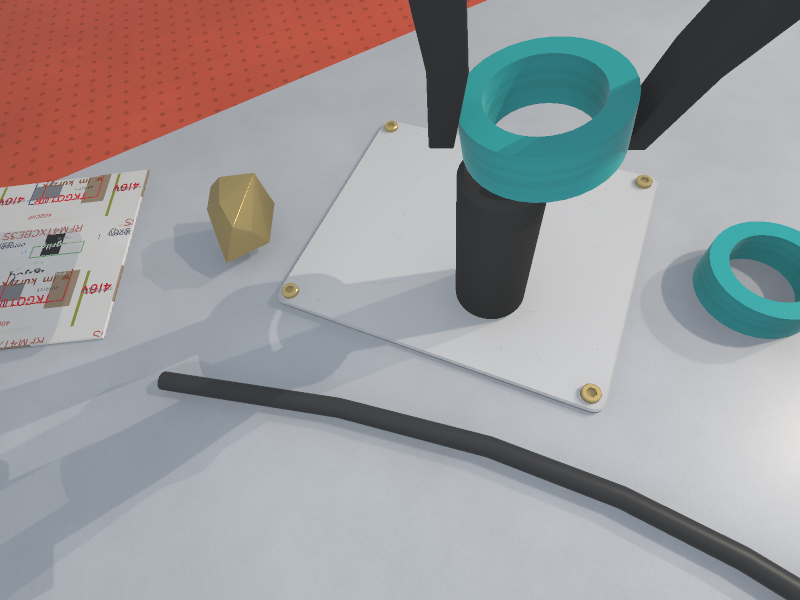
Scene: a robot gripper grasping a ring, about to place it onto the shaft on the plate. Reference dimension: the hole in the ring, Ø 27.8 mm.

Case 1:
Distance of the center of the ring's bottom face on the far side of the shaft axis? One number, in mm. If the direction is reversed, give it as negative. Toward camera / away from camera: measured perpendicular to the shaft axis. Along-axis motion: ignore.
2

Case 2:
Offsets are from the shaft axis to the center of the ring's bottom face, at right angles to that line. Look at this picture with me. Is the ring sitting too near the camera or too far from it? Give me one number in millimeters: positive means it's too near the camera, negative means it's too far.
-2 mm

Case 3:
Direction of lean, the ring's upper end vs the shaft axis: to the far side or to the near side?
Near side

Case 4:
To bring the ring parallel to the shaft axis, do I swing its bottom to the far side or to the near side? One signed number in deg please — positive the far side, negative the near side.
-2.5

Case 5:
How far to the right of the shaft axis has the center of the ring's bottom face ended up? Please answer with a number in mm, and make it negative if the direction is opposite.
8

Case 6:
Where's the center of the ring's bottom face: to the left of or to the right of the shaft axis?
Right

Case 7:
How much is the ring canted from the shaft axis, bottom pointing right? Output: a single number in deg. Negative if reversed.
6.9

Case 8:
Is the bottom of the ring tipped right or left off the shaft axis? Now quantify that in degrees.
6.9 deg right

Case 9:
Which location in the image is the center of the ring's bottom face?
(542, 141)

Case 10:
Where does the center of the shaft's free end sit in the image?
(504, 170)

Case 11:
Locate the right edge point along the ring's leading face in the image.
(628, 141)

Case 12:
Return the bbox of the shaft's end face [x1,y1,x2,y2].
[464, 142, 545, 200]

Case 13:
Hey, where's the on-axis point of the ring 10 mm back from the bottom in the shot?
(543, 108)

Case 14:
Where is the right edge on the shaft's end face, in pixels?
(545, 174)

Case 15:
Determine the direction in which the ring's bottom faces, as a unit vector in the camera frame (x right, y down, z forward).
[0.22, 0.49, 0.85]

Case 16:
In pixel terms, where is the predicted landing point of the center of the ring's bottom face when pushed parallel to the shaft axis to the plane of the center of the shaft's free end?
(536, 167)

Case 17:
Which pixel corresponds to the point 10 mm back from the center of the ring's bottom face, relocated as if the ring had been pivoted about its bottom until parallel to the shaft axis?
(548, 107)
